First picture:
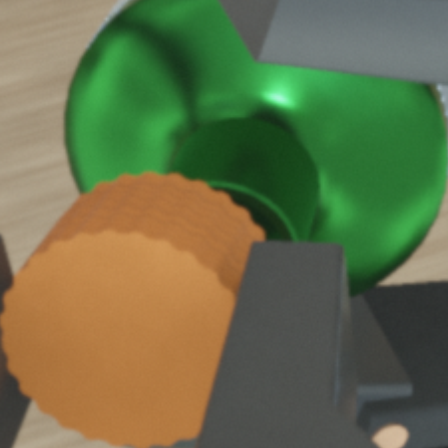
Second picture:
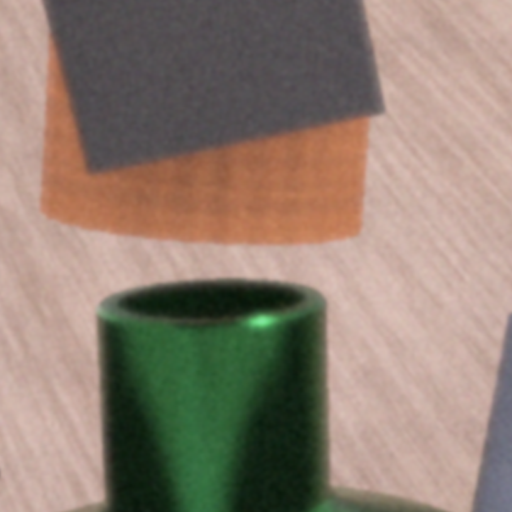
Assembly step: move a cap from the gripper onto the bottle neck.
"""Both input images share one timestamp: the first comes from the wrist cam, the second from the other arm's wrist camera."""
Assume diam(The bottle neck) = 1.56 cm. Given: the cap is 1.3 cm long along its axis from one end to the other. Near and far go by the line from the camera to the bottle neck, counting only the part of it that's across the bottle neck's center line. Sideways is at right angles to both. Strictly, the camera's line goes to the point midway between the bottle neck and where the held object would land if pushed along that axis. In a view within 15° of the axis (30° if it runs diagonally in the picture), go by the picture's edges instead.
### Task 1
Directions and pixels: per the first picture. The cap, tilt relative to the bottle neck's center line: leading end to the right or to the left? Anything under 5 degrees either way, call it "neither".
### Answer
neither
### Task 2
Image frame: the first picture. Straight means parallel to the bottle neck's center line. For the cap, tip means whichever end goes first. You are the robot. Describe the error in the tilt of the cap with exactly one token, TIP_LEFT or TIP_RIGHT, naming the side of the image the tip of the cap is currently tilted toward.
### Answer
TIP_RIGHT
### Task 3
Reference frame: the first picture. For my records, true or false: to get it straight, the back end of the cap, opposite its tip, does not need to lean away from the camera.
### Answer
False
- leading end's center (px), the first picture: x=164, y=277
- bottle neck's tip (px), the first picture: x=220, y=251
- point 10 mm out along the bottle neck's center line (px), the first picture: x=199, y=305
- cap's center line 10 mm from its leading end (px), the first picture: x=136, y=325
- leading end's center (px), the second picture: x=204, y=220
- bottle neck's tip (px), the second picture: x=212, y=299
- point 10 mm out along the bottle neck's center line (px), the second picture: x=207, y=160
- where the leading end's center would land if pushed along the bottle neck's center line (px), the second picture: x=207, y=287
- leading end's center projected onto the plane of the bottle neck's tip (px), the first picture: x=175, y=251
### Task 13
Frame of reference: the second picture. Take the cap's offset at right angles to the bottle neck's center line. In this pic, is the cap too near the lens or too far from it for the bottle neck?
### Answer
Too far
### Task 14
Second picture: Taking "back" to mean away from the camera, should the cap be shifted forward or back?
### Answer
forward
